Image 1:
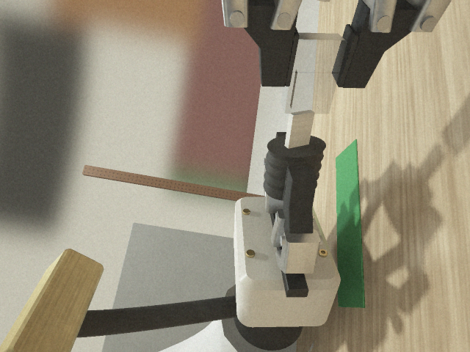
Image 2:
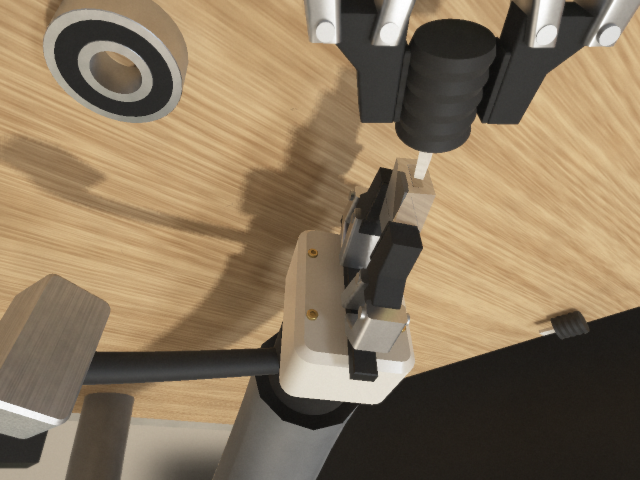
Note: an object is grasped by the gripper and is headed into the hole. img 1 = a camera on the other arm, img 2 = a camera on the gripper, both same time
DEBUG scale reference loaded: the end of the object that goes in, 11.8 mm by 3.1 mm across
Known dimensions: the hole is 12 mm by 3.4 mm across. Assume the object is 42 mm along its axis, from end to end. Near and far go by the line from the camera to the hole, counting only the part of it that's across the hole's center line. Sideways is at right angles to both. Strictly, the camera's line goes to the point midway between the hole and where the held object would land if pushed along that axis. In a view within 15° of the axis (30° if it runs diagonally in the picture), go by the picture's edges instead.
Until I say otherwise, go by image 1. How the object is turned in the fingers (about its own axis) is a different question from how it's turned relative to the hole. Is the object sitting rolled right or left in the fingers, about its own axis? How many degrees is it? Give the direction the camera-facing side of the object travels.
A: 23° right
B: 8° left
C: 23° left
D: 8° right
A
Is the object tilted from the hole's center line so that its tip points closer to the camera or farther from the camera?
farther
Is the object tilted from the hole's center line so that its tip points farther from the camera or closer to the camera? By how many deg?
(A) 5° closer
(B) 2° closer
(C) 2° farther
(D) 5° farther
D
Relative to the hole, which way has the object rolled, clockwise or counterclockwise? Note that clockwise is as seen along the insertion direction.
clockwise
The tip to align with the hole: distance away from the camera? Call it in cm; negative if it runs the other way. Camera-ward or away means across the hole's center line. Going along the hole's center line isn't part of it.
-0.14
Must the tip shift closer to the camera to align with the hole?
yes
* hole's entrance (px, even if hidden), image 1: (304, 108)
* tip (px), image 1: (302, 112)
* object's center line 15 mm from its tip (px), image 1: (297, 142)
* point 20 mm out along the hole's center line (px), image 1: (296, 146)
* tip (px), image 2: (422, 169)
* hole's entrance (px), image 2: (415, 175)
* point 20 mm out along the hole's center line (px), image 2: (433, 122)
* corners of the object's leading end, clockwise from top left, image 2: (421, 158), (430, 160), (422, 179), (413, 177)
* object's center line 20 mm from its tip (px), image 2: (435, 114)
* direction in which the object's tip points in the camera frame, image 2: [-0.01, 0.68, 0.73]
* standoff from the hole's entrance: 0.29 cm
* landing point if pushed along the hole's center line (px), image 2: (419, 175)
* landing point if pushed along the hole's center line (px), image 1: (303, 106)
